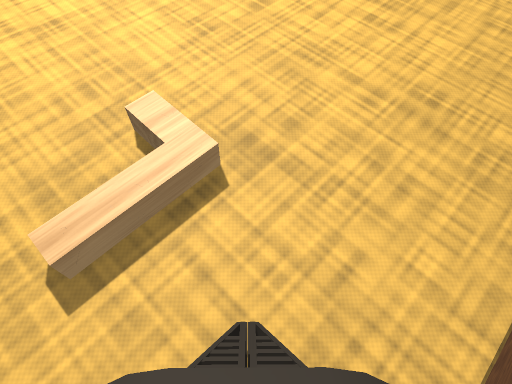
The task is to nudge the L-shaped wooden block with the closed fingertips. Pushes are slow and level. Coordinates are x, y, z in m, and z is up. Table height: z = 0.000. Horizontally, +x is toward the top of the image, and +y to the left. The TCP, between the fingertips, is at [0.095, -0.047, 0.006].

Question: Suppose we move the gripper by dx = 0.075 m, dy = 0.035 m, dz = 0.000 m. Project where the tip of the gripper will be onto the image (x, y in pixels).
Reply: [175, 160]

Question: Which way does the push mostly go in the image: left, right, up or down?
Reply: up

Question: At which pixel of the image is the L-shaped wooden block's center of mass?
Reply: [145, 173]

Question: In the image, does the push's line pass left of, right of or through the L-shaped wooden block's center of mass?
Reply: Right of it

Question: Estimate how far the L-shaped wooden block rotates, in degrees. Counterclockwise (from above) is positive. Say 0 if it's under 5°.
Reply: 17

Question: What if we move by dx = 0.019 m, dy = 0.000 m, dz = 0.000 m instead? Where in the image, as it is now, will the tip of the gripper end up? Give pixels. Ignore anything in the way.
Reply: [248, 278]
